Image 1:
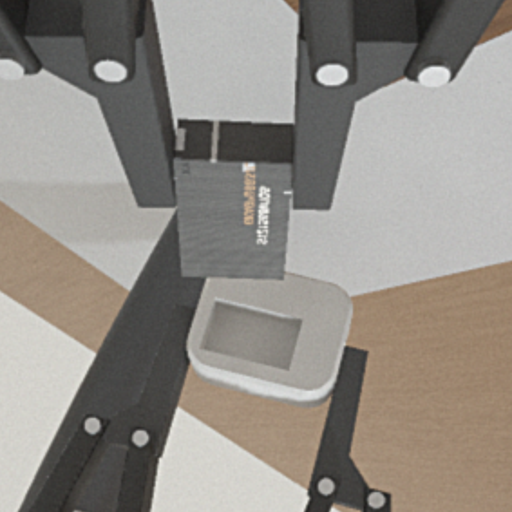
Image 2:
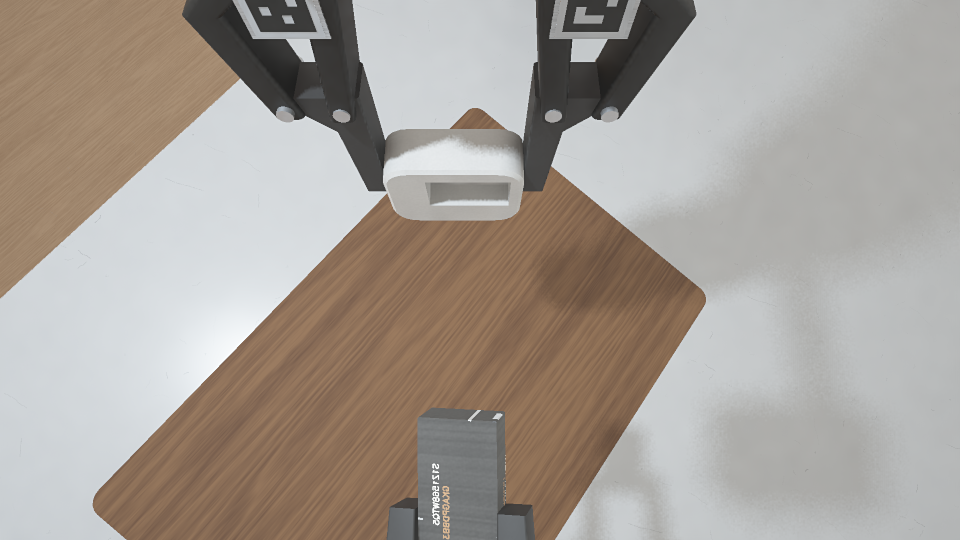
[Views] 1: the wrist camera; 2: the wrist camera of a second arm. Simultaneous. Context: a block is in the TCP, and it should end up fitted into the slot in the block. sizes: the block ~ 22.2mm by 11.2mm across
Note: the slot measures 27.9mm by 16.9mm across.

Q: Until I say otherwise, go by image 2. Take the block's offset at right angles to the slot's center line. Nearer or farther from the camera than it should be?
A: nearer
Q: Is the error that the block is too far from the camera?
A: No
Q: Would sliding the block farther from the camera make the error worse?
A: No
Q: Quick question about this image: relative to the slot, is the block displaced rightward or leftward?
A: It's displaced leftward.
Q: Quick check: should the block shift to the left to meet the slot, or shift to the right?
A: It should shift to the right.
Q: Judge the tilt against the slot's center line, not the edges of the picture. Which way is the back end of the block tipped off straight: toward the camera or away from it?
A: The back end is tipped away from the camera.
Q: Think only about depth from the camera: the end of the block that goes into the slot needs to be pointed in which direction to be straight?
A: Away from the camera
